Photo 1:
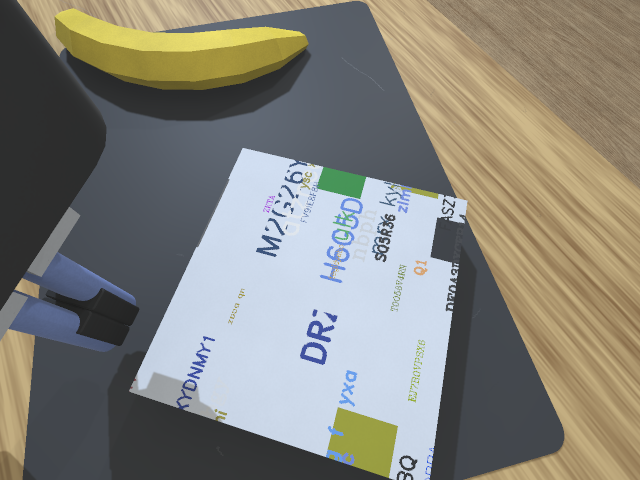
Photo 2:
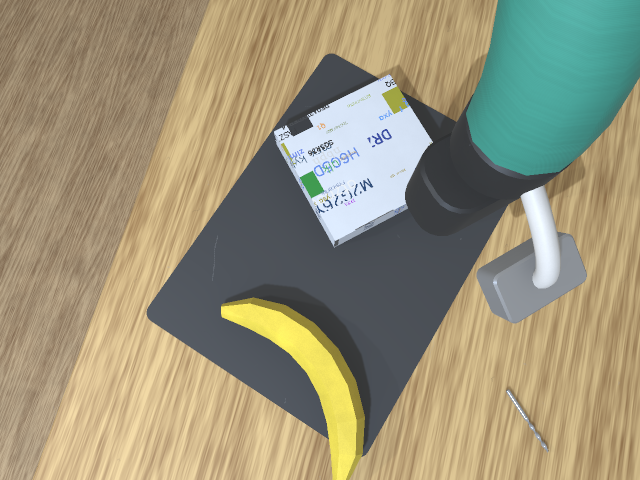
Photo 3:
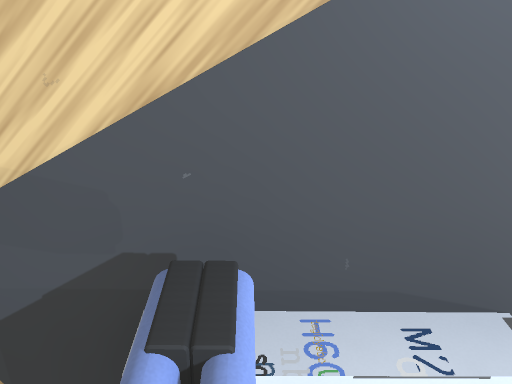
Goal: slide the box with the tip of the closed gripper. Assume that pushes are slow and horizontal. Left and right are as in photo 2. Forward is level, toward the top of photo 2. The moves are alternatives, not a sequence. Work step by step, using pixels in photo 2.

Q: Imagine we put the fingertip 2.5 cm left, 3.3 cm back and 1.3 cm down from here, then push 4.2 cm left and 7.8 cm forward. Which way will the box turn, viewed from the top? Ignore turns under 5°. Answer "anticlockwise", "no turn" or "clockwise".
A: Center of mass: [362, 159]
Path: [417, 254] to [367, 170]
The line of the push goes through the center of mass.
That leaves almost no lever to turn it.
Answer: no turn

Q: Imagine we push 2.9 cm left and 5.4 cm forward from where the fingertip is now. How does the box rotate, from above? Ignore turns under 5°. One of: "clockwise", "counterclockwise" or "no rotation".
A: Center of mass: [362, 159]
Path: [446, 213] to [410, 155]
Looking along the push, its line passes 3.8 cm right of the center of mass.
Pushing on the right turns it counterclockwise.
Answer: counterclockwise

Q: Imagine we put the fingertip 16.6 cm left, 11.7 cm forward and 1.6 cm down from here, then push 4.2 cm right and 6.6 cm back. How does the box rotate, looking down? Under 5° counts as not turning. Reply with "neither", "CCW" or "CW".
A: Center of mass: [362, 159]
Path: [261, 99] to [304, 164]
Looking along the push, its line passes 4.5 cm right of the center of mass.
Pushing on the right turns it counterclockwise.
Answer: CCW

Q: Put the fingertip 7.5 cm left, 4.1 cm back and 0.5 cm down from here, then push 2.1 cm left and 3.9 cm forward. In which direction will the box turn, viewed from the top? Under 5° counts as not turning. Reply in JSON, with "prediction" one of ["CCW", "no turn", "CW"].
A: Center of mass: [362, 159]
Path: [360, 261] to [335, 217]
Looking along the push, its line passes 4.8 cm left of the center of mass.
Pushing on the left turns it clockwise.
Answer: {"prediction": "CW"}

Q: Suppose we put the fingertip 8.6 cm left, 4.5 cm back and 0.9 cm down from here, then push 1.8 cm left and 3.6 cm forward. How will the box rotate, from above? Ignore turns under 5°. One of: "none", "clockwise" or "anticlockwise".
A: Center of mass: [362, 159]
Path: [347, 266] to [327, 226]
Looking along the push, its line passes 5.7 cm left of the center of mass.
Pushing on the left turns it clockwise.
Answer: clockwise
